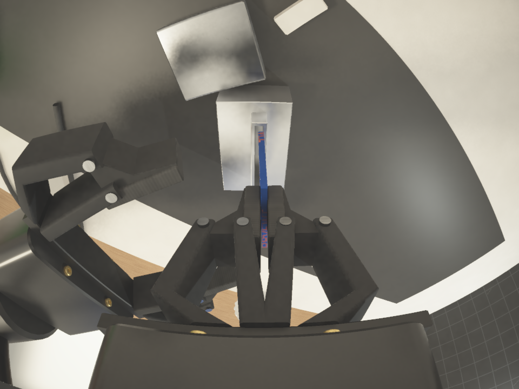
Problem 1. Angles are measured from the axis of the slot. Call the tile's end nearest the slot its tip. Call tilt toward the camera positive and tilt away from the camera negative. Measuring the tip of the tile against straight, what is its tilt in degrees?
+2°
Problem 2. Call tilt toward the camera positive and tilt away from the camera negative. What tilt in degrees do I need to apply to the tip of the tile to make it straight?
-2°
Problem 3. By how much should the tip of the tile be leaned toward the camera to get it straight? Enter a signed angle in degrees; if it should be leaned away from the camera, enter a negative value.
-2°
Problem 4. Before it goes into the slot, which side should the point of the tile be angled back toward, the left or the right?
It should be angled back toward the right.
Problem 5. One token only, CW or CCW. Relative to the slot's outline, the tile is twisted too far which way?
CCW
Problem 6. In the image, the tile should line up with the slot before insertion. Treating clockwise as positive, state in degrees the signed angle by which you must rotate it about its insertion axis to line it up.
+2°
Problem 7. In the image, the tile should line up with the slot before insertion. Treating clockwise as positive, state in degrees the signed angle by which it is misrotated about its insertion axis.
-2°
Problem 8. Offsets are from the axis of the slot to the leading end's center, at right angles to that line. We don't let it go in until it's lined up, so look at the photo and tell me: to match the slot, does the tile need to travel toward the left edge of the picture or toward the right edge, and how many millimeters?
Toward the left edge, 1.9 mm
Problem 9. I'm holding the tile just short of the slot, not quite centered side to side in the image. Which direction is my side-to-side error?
Rightward.
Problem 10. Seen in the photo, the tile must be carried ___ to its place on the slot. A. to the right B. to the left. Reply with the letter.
B
